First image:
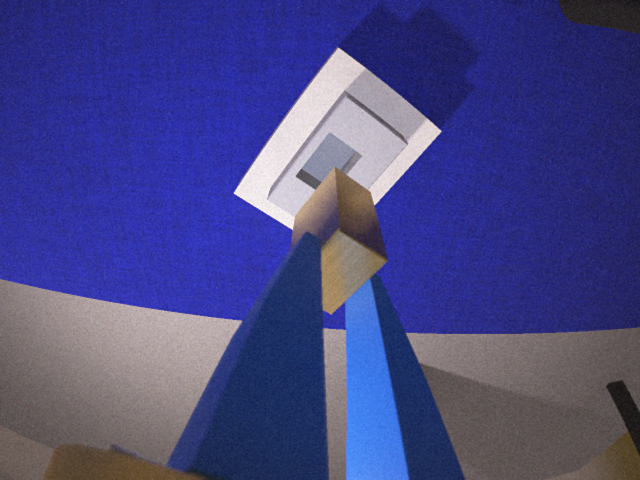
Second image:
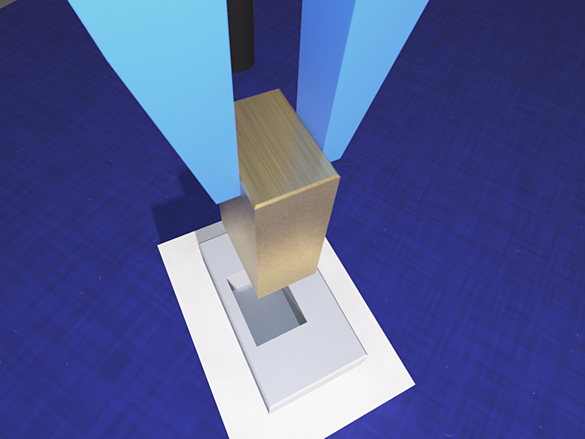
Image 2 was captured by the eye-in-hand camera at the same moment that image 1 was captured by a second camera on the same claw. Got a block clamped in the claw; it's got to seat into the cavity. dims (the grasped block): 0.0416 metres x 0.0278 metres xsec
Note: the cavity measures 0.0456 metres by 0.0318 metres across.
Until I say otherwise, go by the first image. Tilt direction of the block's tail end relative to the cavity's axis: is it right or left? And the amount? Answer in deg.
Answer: 0 degrees
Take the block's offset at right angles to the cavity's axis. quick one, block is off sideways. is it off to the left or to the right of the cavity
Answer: to the right
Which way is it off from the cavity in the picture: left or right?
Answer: Right
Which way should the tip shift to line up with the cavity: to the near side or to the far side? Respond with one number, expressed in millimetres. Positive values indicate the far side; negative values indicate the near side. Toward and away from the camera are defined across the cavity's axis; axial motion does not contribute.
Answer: 0
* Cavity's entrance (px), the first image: (328, 166)
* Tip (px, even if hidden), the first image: (332, 203)
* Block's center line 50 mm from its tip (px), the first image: (334, 249)
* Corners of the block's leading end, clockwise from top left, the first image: (335, 167), (369, 191), (329, 236), (296, 215)
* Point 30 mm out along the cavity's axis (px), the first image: (328, 181)
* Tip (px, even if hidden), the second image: (267, 247)
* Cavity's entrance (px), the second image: (265, 299)
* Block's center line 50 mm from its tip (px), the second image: (268, 183)
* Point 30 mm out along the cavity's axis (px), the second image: (265, 279)
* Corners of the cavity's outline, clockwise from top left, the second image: (225, 277), (273, 257), (307, 322), (256, 346)
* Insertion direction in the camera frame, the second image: [-0.06, 0.52, 0.85]
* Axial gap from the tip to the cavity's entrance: 64 mm
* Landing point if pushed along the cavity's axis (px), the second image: (267, 297)
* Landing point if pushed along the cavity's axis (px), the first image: (330, 166)
